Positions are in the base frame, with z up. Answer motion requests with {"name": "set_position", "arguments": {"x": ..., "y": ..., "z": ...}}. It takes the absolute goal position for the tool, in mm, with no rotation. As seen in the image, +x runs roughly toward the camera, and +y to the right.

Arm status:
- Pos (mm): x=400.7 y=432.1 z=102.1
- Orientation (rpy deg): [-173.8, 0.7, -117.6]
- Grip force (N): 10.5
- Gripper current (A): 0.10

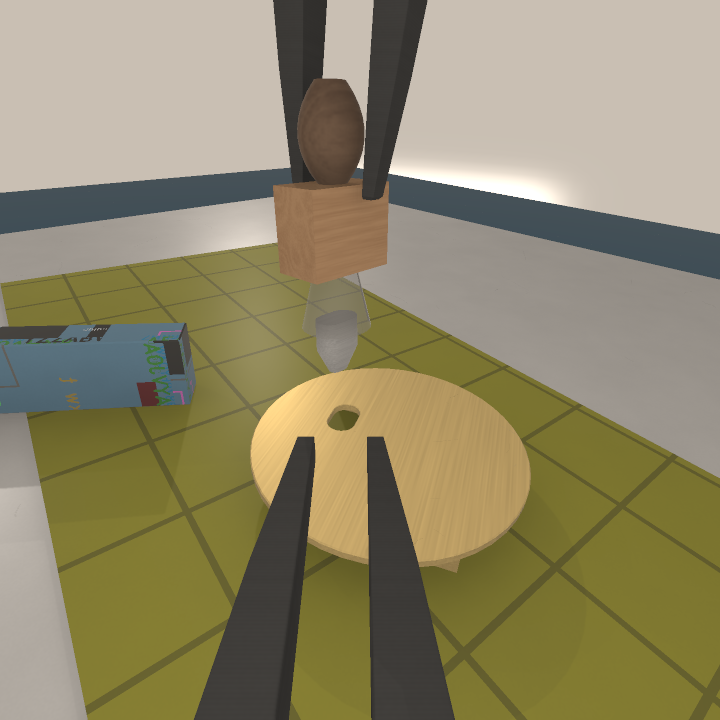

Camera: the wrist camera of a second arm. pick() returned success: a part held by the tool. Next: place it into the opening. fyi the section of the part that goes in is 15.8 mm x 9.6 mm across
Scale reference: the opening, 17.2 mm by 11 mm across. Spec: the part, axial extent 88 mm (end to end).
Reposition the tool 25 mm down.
{"name": "set_position", "arguments": {"x": 400.7, "y": 432.1, "z": 77.1}}

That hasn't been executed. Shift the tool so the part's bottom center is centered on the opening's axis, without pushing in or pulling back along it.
{"name": "set_position", "arguments": {"x": 393.9, "y": 435.2, "z": 102.1}}
